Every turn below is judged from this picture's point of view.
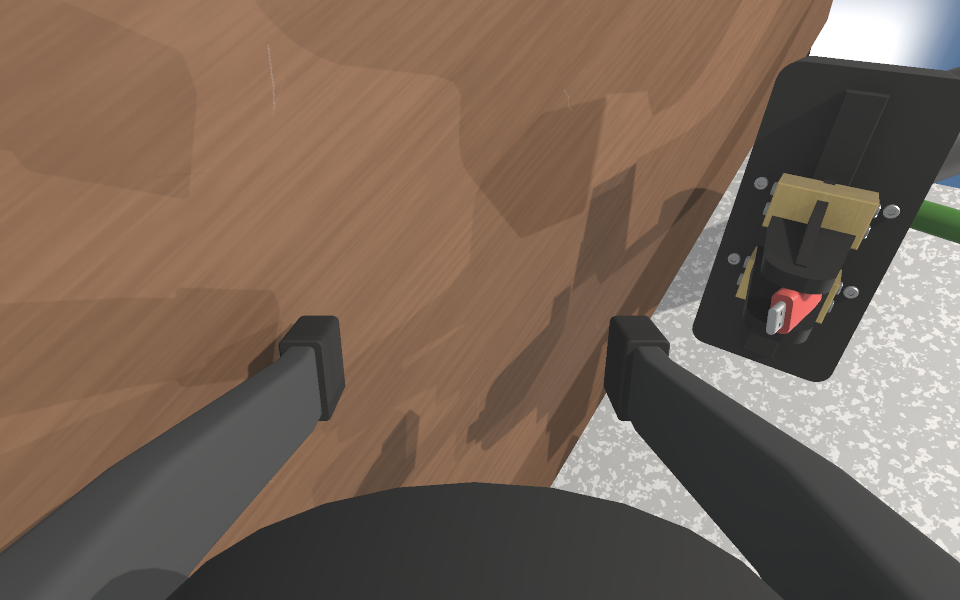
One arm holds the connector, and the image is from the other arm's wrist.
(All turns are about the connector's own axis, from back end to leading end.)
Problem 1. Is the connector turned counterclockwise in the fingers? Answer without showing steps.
yes
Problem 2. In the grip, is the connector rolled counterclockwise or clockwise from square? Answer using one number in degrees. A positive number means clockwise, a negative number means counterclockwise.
-12
